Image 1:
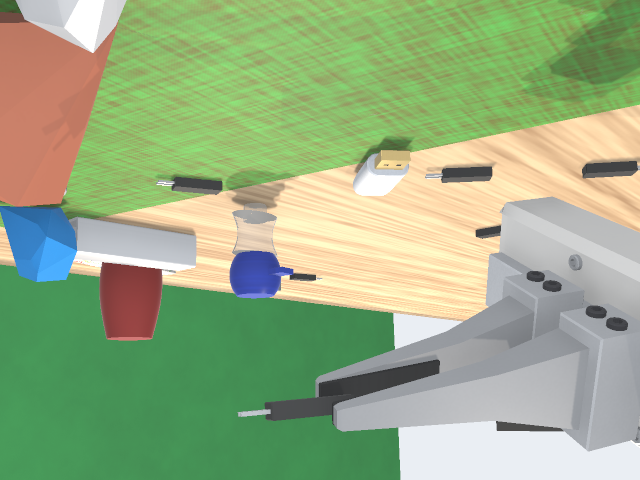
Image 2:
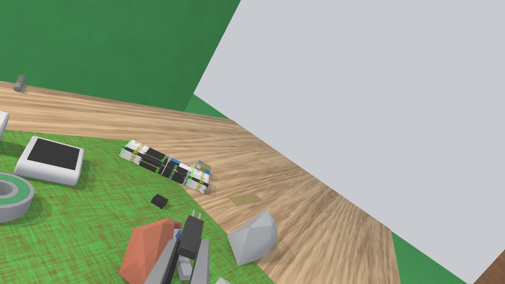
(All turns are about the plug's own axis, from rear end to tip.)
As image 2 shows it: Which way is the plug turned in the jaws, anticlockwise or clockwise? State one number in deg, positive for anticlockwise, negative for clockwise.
-30

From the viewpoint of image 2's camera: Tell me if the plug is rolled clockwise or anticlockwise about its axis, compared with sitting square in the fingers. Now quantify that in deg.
30 degrees clockwise

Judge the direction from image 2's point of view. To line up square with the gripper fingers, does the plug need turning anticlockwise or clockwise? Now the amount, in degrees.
30 degrees anticlockwise
